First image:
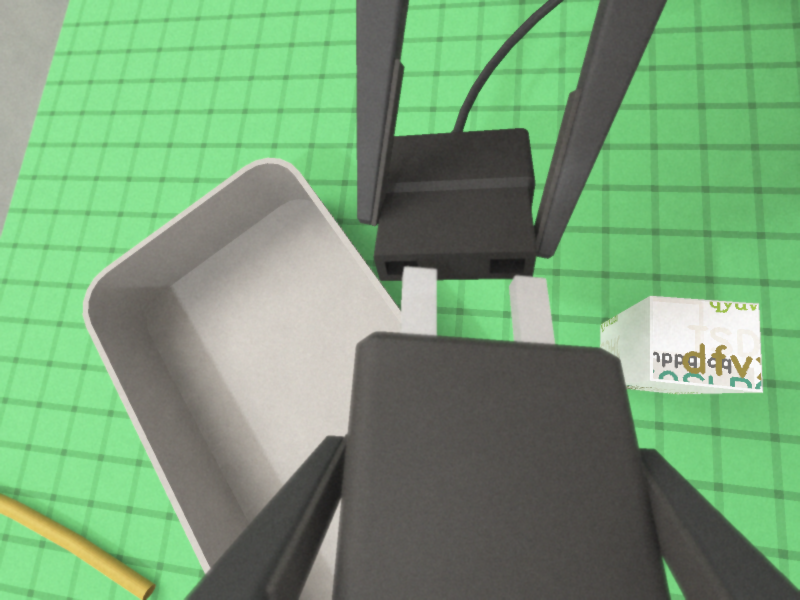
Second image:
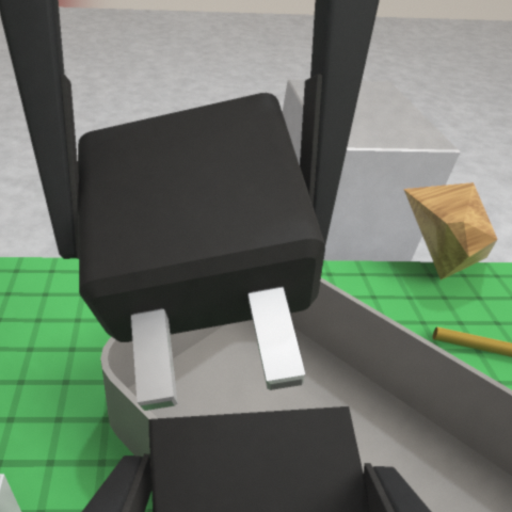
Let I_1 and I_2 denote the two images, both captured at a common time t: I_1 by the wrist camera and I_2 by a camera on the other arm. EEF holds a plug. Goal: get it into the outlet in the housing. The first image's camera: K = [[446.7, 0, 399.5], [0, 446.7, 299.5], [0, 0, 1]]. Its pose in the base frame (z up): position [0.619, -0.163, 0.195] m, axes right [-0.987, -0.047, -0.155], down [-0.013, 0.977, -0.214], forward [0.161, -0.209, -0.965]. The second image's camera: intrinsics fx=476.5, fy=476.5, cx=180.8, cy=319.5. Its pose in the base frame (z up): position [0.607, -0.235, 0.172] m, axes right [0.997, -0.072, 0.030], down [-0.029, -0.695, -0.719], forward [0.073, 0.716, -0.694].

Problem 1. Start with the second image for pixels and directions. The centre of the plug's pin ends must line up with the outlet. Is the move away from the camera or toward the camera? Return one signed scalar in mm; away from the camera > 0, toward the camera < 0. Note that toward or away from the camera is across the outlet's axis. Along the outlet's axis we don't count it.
2.4
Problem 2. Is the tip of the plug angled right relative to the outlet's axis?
yes
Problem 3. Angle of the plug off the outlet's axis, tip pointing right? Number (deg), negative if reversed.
3
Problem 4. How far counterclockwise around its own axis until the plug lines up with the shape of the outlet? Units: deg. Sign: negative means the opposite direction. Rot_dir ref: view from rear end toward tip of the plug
13
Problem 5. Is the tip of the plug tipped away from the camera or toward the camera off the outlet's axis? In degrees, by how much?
toward, 6°
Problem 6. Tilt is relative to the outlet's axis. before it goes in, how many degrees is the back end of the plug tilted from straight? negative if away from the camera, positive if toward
-6°
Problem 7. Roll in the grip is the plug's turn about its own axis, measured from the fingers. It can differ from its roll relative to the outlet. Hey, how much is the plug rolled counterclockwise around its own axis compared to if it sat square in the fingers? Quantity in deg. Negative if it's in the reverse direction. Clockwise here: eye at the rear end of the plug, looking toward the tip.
-13
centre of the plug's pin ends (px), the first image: [473, 276]
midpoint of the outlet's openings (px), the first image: [453, 267]
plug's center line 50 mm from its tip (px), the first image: [486, 563]
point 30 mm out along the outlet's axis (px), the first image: [451, 402]
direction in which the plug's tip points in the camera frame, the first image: [0.04, -0.87, 0.48]
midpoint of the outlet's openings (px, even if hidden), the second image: [246, 418]
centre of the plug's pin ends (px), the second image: [221, 395]
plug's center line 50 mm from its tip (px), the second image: [187, 180]
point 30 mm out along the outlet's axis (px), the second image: [226, 264]
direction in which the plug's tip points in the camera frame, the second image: [0.11, 0.87, -0.48]
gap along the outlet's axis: 3.8 mm
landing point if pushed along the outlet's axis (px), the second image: [223, 417]
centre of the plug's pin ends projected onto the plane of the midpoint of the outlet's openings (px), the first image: [473, 261]
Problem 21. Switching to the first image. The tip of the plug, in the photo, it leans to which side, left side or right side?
left
